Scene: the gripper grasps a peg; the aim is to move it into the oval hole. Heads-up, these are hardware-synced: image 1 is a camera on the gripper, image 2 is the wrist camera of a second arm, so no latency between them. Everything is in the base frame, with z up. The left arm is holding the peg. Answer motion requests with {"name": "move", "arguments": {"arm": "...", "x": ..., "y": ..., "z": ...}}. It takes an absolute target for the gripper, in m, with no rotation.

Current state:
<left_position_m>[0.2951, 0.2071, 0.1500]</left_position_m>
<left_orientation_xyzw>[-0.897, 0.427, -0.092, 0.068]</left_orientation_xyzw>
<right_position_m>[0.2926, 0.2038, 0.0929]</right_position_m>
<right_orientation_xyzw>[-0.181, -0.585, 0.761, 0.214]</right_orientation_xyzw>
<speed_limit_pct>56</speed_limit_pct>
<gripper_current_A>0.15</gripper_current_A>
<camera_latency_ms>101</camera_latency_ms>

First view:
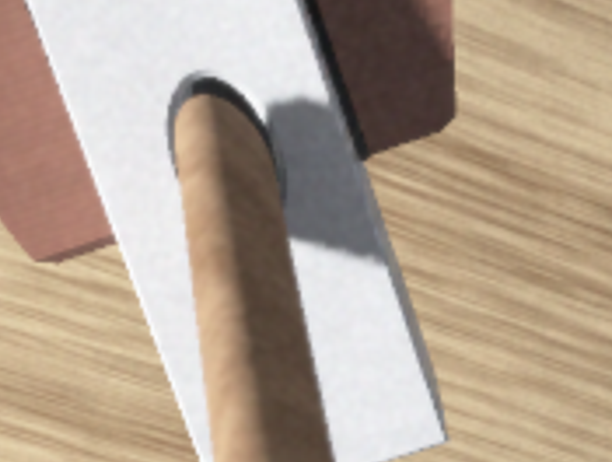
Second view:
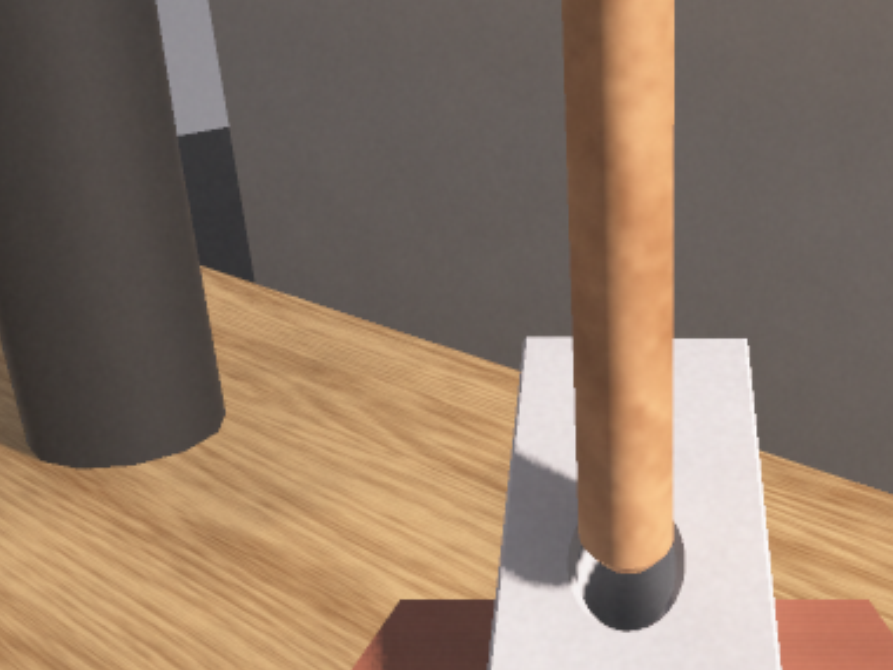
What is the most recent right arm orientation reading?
[-0.181, -0.585, 0.761, 0.214]
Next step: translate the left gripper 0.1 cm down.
{"name": "move", "arguments": {"arm": "left", "x": 0.2951, "y": 0.2071, "z": 0.1490}}
